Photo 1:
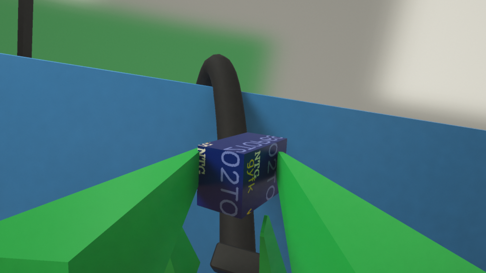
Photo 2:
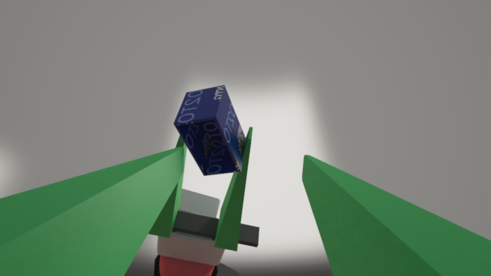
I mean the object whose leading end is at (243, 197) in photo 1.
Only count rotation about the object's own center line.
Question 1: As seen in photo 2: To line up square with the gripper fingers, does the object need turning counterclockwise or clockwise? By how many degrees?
Clockwise, 30°

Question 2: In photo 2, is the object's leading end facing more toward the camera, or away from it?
Toward
